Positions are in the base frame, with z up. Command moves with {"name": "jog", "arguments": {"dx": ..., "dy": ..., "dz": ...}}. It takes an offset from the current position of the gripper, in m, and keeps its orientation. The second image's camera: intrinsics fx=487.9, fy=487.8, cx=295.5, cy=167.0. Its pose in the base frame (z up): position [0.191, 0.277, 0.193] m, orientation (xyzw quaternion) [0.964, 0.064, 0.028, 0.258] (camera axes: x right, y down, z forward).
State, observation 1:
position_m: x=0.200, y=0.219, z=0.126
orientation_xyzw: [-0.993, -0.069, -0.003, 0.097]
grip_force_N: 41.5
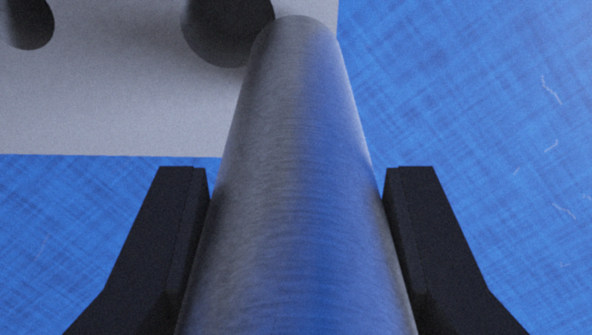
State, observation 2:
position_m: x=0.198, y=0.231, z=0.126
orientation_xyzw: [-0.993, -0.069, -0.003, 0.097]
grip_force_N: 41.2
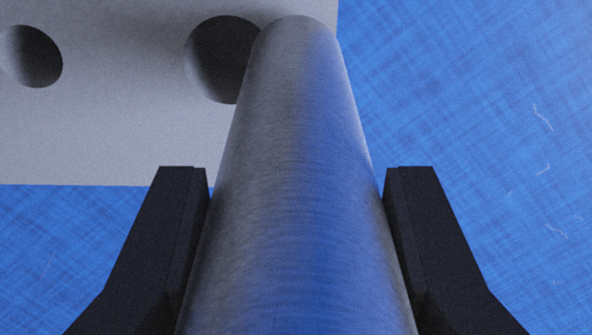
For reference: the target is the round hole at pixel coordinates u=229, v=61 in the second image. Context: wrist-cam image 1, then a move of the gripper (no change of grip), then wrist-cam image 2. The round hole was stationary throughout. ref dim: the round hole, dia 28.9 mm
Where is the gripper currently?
x=0.198, y=0.231, z=0.126
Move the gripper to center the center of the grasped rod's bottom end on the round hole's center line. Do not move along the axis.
{"name": "jog", "arguments": {"dx": -0.020, "dy": -0.005, "dz": 0.000}}
